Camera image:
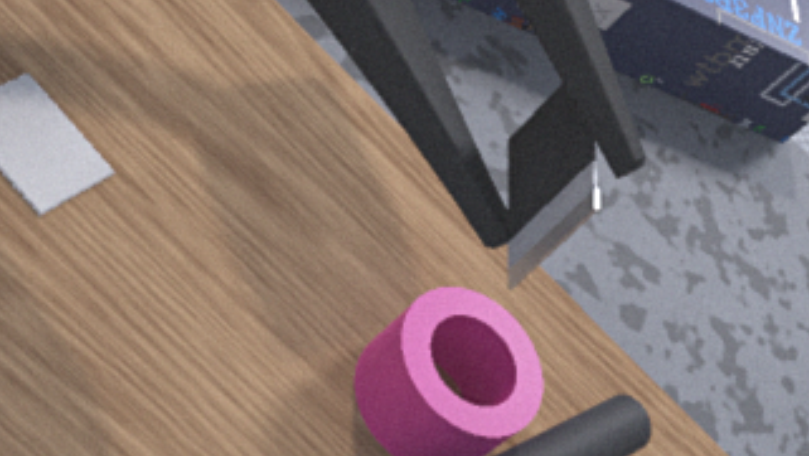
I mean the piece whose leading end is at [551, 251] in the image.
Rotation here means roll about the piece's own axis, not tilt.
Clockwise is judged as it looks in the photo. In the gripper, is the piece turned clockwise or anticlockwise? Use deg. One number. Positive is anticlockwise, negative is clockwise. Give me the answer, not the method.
17

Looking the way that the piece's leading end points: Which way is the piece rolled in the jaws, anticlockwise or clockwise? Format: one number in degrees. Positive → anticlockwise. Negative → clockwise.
-17

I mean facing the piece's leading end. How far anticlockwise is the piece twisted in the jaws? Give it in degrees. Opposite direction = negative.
17
